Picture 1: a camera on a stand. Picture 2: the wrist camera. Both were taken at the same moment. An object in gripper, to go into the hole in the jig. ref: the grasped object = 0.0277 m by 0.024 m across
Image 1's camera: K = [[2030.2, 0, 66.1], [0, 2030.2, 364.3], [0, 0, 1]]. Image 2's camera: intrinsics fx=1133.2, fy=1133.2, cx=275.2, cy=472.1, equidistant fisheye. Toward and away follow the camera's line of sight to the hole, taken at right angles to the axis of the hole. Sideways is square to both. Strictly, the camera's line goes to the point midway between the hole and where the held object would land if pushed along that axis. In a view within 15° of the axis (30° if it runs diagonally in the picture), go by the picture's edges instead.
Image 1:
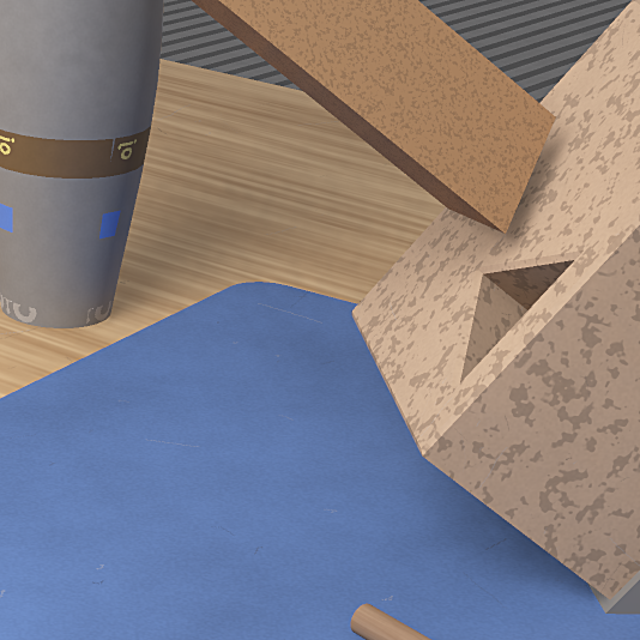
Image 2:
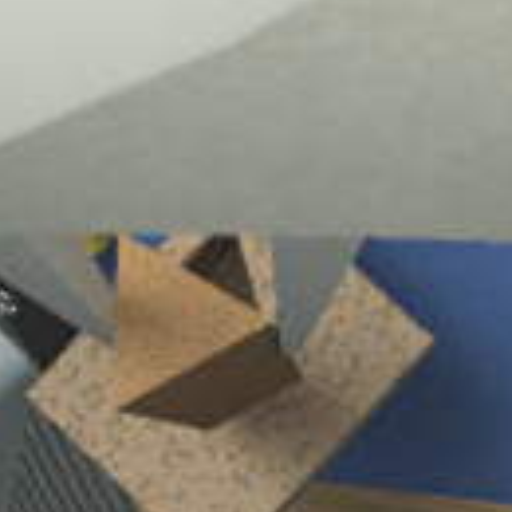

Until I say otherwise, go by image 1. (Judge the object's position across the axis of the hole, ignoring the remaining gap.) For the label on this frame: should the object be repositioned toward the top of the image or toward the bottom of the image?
Bottom
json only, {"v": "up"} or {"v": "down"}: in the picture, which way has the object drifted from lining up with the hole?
{"v": "up"}
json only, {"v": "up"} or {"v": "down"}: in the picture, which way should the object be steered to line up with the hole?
{"v": "down"}
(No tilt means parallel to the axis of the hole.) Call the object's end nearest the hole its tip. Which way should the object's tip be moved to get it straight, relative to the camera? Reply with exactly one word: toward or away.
toward
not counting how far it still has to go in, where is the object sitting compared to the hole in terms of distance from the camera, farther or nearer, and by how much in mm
farther, 21.5 mm
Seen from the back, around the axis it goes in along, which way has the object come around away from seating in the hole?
Counterclockwise
